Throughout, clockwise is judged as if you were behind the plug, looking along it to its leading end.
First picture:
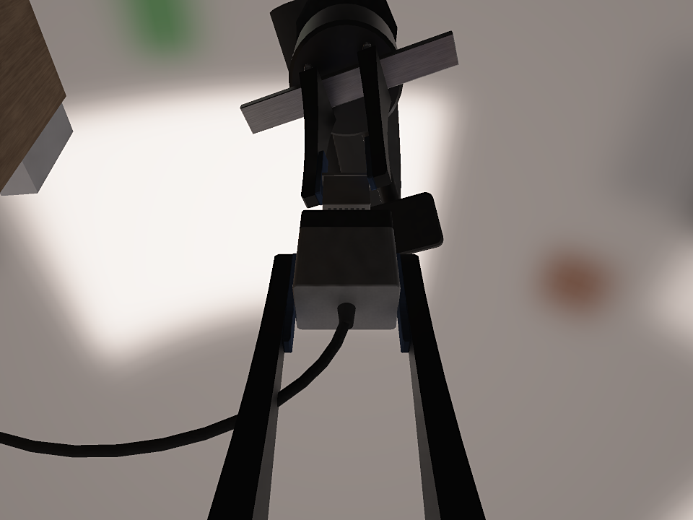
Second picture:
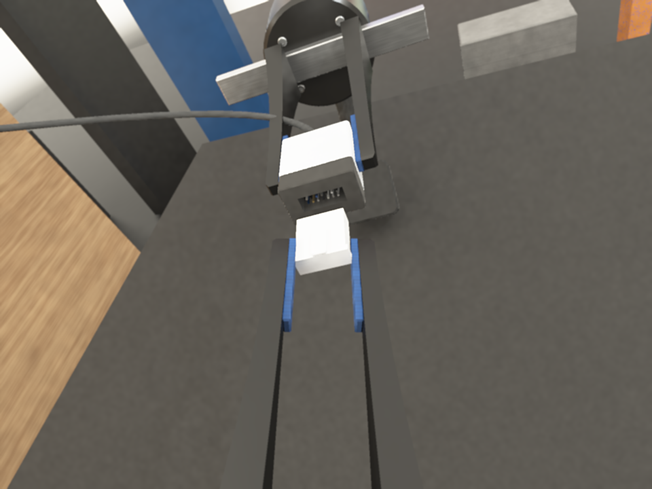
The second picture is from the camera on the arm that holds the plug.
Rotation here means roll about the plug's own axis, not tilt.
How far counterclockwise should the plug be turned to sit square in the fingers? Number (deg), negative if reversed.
-19
